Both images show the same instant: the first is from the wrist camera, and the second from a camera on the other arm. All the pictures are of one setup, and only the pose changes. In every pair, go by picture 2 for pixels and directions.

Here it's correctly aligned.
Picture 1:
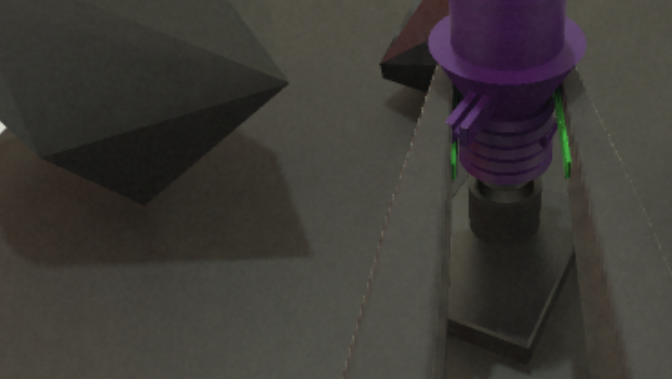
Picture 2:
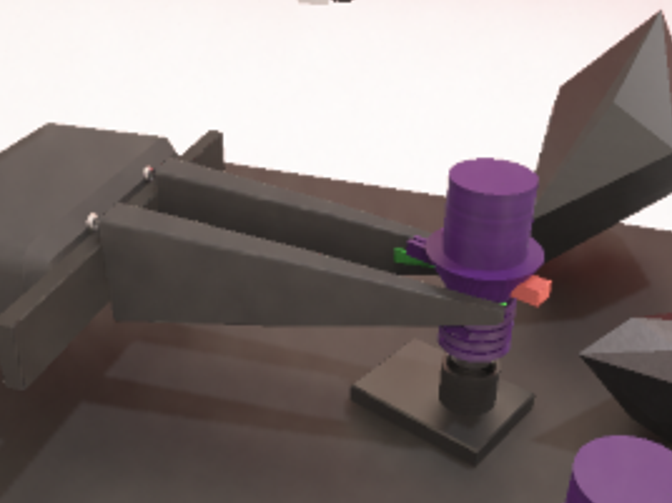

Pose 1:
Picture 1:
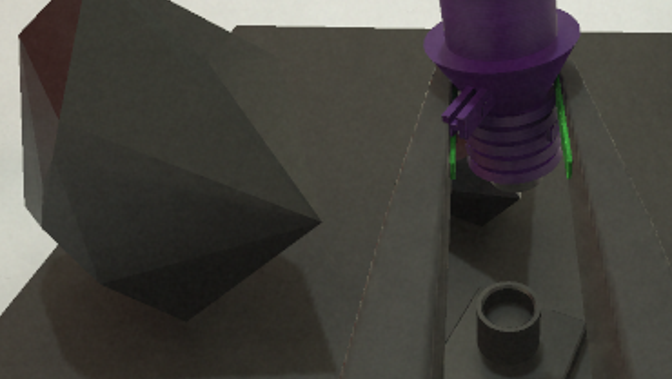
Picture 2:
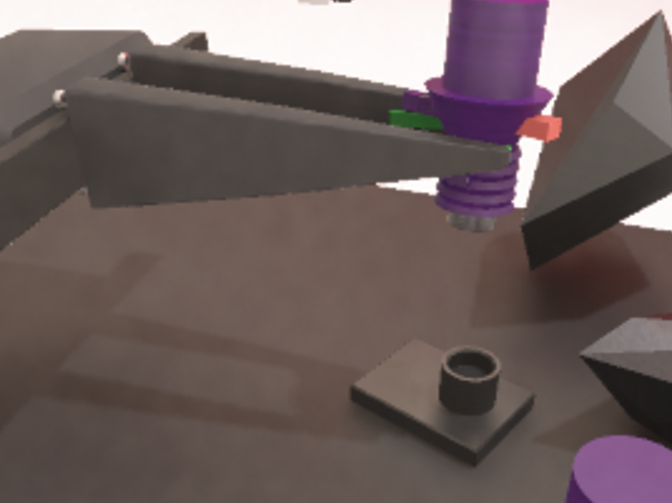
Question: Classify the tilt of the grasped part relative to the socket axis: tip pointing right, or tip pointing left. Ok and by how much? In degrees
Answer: left, 1°

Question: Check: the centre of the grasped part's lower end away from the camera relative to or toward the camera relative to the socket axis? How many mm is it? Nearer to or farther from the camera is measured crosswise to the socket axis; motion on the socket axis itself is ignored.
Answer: toward, 1 mm
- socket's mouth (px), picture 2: (471, 363)

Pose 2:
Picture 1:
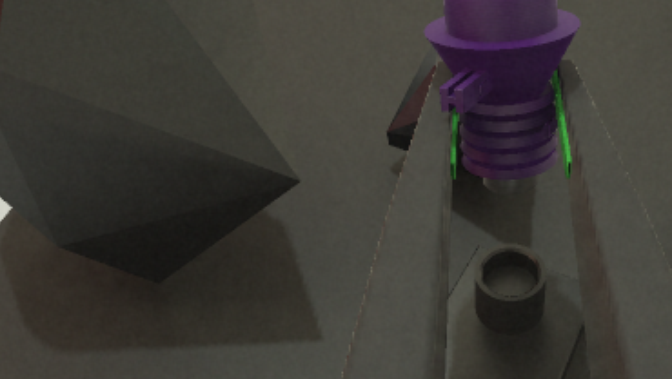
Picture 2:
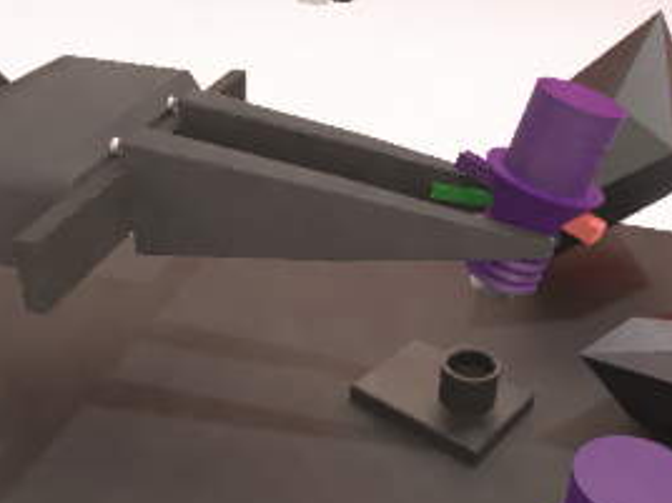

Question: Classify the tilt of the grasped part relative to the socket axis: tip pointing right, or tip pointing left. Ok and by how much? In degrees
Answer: left, 15°

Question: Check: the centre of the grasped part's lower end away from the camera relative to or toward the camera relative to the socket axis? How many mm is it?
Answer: 0 mm
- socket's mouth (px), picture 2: (471, 363)
